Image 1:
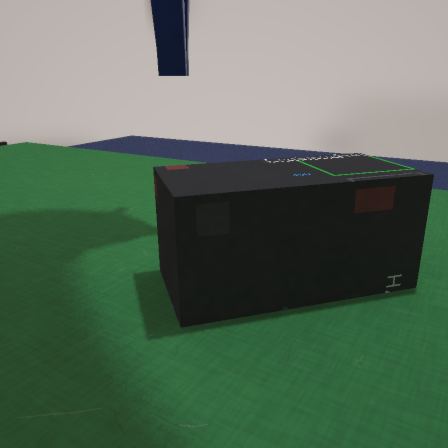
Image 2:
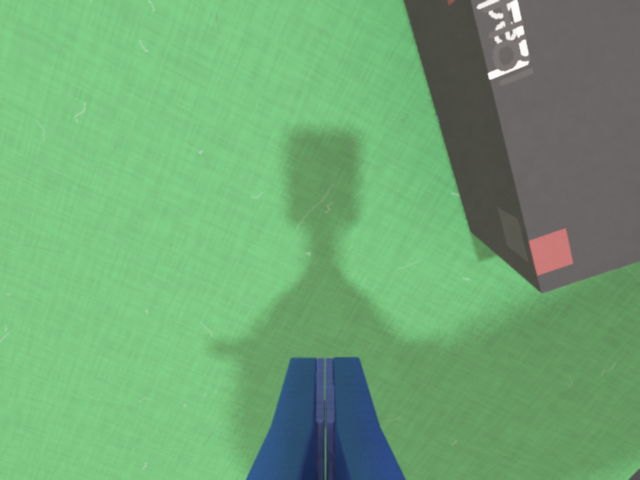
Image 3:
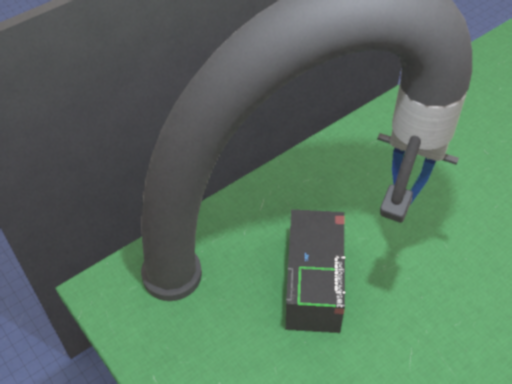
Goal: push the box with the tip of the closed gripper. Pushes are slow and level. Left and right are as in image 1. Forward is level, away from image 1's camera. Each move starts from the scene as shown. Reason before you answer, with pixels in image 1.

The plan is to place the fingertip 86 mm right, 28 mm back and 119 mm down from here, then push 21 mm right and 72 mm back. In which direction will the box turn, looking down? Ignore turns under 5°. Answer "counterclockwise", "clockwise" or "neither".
Center of mass: (283, 226)
Path: (280, 226) to (325, 261)
Looking along the push, its line passes 26 mm left of the center of mass.
Pushing on the left turns it clockwise.
Answer: clockwise

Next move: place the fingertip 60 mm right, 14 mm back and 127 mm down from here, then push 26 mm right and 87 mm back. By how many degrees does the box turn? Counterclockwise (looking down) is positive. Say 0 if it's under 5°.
Center of mass: (283, 226)
Path: (248, 229) to (293, 273)
Looking along the push, its line passes 5 mm left of the center of mass.
Pushing on the left turns it clockwise.
Answer: -21

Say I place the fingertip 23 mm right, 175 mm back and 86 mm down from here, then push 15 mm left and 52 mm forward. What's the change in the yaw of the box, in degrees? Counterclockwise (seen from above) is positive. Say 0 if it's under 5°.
Center of mass: (283, 226)
Path: (191, 266) to (171, 229)
Looking along the push, its line passes 76 mm left of the center of mass.
Pushing on the left turns it clockwise.
Answer: -20

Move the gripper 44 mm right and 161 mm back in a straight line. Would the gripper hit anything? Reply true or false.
Path of the gripper's tip: (174, 76) to (233, 76)
Height above the table: 134 mm to 134 mm
Nothing is in the way.
Answer: false

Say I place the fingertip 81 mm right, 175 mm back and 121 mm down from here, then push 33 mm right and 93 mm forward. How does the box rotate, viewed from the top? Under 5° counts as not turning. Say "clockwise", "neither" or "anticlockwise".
Center of mass: (283, 226)
Path: (306, 326) to (328, 253)
Looking along the push, its line passes 28 mm right of the center of mass.
Pushing on the right turns it counterclockwise.
Answer: anticlockwise
